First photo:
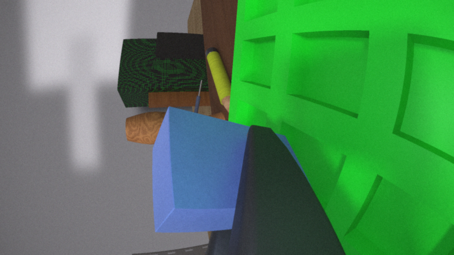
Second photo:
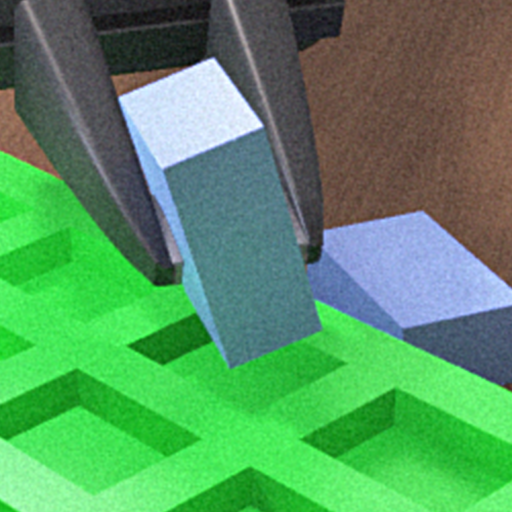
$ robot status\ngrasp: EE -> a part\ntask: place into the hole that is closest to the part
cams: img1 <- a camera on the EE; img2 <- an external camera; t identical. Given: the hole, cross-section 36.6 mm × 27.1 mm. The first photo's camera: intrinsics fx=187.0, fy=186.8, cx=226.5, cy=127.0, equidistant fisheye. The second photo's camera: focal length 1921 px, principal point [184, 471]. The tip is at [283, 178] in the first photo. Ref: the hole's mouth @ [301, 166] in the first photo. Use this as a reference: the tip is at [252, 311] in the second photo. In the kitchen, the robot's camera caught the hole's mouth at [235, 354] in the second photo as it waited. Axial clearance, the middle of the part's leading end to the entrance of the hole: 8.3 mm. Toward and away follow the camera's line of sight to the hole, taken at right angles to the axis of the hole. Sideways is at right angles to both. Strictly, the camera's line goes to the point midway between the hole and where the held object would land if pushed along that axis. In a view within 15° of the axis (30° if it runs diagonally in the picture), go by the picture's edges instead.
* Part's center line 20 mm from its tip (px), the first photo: [244, 177]
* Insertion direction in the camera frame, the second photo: [0.02, 0.83, 0.55]
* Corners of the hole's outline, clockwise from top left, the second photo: [124, 345], [220, 300], [348, 363], [251, 414]
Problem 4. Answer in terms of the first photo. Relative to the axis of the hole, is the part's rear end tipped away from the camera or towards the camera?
Towards
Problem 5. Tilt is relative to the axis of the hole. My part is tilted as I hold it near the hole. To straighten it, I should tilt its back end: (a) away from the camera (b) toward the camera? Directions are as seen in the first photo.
a
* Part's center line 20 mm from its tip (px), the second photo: [227, 231]
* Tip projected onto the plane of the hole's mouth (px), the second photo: [252, 347]
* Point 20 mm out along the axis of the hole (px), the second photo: [235, 265]
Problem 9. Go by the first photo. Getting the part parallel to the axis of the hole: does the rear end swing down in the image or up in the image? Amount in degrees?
10° down
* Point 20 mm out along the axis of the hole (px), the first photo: [261, 175]
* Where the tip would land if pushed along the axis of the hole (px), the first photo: [298, 174]
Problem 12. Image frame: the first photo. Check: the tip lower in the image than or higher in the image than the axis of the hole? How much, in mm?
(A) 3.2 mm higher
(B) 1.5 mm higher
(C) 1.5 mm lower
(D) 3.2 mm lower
D
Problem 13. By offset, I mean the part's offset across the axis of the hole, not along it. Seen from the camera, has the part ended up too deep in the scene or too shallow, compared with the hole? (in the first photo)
Too deep
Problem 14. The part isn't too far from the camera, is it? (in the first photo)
Yes, it is.
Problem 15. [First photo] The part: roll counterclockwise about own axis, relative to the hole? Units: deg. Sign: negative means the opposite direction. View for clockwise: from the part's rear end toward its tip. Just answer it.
-26
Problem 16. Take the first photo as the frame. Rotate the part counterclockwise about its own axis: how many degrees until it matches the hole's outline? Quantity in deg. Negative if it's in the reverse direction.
26
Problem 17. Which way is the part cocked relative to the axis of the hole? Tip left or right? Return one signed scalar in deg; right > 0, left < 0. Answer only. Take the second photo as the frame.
14
